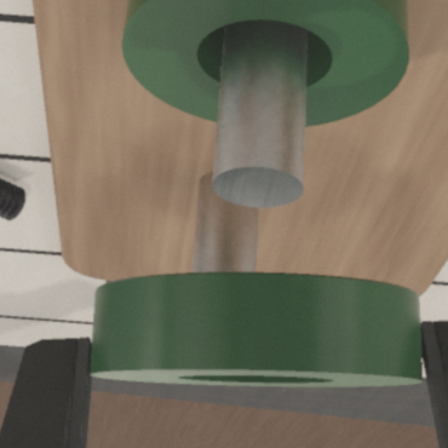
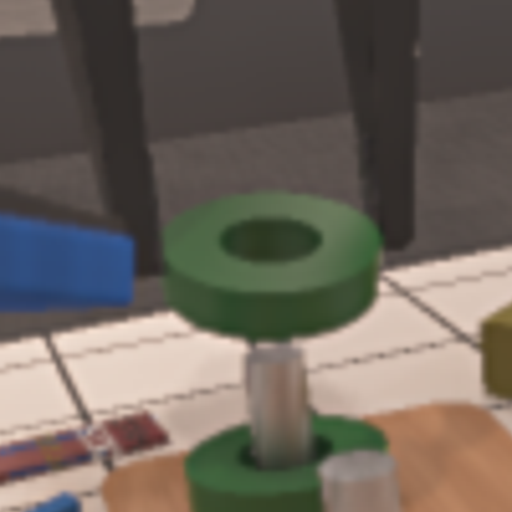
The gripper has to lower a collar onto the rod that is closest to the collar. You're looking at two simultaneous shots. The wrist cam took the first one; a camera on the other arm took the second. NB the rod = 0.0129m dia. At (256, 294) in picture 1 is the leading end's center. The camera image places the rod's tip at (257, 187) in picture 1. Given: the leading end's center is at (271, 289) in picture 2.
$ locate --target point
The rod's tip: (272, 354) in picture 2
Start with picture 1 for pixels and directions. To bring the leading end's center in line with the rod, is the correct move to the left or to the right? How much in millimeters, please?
1 mm left
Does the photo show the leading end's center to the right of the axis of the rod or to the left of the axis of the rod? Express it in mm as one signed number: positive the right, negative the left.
1
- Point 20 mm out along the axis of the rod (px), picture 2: (260, 260)
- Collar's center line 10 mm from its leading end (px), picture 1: (255, 371)
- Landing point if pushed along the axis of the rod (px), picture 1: (261, 197)
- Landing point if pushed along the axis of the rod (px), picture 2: (279, 357)
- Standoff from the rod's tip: 15 mm
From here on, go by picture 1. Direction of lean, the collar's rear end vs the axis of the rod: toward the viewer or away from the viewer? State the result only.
Away
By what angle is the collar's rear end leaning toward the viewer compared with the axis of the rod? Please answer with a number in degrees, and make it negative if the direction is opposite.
-14
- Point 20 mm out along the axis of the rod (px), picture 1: (250, 326)
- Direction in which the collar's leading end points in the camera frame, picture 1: [0.02, -0.94, 0.34]
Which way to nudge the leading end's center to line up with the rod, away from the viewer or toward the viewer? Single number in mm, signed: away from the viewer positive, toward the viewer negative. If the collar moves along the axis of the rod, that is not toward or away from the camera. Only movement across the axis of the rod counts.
-3
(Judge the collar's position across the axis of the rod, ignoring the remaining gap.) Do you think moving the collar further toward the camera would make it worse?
No
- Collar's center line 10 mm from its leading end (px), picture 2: (270, 244)
